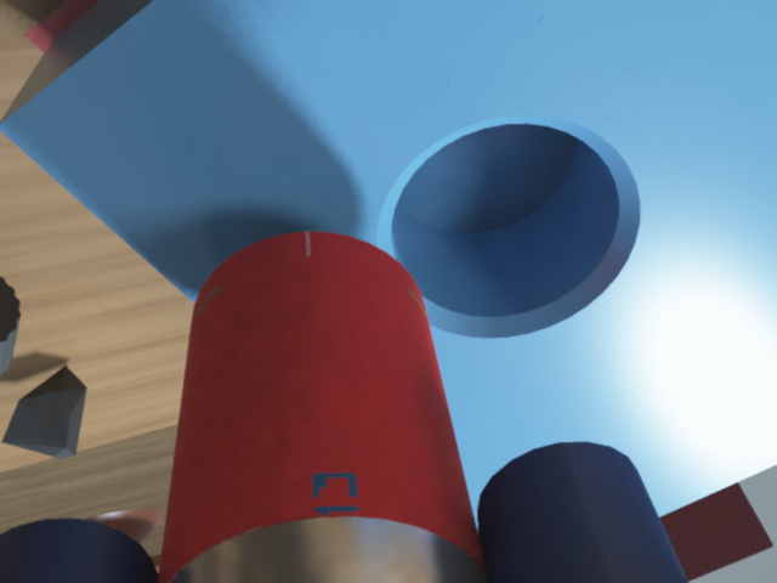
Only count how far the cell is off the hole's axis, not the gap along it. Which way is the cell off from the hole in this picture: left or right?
left
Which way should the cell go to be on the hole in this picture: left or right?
right
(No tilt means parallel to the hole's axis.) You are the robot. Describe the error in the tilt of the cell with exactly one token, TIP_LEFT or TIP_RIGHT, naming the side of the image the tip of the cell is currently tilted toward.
TIP_LEFT
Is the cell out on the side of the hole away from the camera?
Yes
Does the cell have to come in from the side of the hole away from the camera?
Yes
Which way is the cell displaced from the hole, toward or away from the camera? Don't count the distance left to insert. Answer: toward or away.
away
